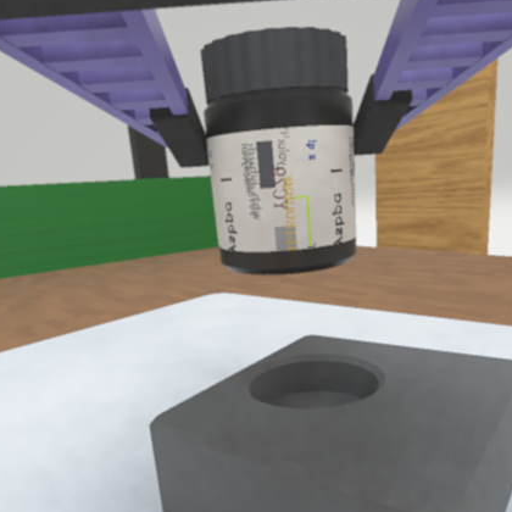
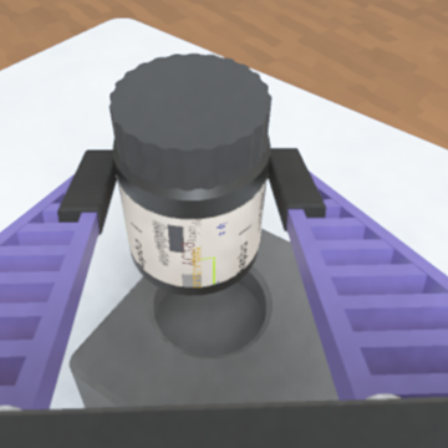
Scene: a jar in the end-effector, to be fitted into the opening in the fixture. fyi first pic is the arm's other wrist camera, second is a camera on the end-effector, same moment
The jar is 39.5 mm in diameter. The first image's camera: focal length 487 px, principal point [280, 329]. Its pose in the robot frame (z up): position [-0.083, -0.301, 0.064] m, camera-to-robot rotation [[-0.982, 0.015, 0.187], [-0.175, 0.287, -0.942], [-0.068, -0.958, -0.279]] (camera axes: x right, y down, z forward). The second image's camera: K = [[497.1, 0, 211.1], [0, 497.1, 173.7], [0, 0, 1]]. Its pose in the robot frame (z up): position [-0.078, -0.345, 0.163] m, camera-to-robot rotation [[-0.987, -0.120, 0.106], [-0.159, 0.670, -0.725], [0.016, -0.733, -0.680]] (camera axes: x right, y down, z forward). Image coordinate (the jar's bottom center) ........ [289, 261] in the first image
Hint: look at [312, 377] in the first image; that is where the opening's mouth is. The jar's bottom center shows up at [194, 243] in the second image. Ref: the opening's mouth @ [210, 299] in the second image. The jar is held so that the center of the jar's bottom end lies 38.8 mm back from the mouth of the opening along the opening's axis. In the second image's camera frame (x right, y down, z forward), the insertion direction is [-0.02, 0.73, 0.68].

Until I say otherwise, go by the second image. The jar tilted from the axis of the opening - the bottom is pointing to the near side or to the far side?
Far side

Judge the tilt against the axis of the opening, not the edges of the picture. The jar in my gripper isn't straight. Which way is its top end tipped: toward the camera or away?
Toward the camera.

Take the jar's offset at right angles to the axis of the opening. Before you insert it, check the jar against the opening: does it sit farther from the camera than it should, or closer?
Closer
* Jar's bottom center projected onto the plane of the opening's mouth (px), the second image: [195, 311]
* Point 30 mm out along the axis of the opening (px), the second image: [211, 248]

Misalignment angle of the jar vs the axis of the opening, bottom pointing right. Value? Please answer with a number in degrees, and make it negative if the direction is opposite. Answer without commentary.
+1
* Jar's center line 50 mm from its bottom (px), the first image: [275, 71]
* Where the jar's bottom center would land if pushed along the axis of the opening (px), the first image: [296, 384]

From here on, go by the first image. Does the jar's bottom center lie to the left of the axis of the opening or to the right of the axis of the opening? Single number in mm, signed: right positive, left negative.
-5

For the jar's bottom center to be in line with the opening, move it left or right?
Right

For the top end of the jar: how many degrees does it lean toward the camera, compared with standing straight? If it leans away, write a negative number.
+2°
